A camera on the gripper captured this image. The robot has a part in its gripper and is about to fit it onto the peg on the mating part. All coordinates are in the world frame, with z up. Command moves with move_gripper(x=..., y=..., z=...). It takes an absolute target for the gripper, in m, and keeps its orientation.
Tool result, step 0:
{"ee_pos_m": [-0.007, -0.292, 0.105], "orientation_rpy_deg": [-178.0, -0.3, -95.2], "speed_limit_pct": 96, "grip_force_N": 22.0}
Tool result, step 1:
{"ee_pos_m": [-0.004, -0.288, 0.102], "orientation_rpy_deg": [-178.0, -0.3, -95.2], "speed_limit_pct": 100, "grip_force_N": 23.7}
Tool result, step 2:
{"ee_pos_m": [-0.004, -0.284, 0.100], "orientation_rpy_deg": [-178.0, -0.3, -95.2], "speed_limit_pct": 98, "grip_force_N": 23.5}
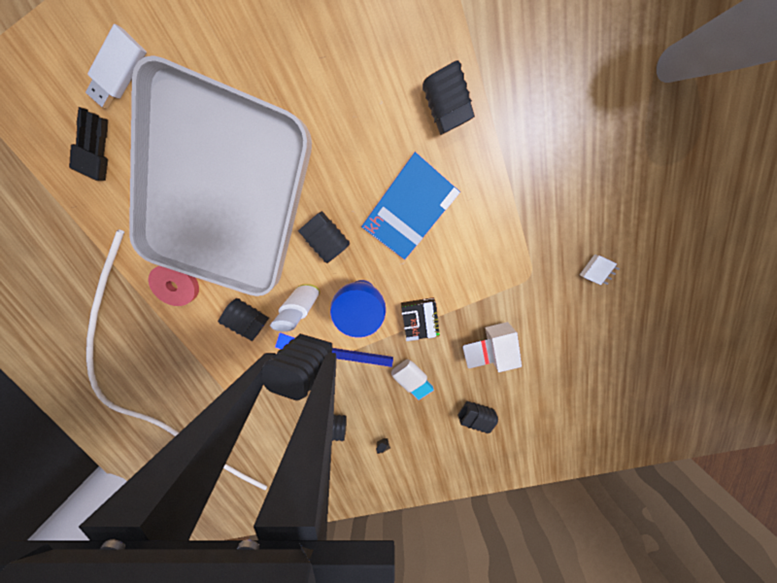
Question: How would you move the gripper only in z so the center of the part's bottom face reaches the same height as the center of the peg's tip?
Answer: move_gripper(x=-0.004, y=-0.284, z=0.079)
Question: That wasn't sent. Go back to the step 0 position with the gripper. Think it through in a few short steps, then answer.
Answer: Now at [-0.004, -0.284, 0.100]
Move by [-0.003, -0.008, 0.005]
x: -0.004 - 0.003 = -0.007
y: -0.284 - 0.008 = -0.292
z: 0.100 + 0.005 = 0.105
Answer: move_gripper(x=-0.007, y=-0.292, z=0.105)
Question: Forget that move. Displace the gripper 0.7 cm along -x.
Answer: move_gripper(x=-0.011, y=-0.284, z=0.100)
